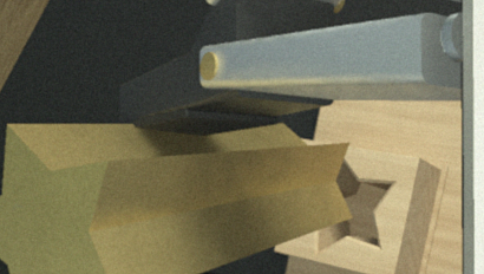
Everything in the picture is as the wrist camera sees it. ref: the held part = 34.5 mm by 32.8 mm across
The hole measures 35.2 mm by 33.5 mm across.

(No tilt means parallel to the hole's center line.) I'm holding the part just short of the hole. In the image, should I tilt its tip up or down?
Down
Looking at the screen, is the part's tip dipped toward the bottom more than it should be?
No
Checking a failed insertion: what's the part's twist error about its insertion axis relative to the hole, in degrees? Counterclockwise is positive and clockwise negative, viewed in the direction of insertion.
11°
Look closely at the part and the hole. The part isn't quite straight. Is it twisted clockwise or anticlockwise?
anticlockwise
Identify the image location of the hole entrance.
(342, 206)
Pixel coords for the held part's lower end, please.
(303, 181)
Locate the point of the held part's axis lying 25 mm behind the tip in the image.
(266, 188)
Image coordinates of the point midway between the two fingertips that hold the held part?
(164, 204)
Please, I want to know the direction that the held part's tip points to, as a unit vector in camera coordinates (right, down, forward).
[0.51, -0.10, 0.85]
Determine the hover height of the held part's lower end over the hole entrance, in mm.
41.7
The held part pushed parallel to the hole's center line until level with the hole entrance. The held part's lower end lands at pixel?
(347, 192)
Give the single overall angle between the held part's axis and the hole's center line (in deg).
10
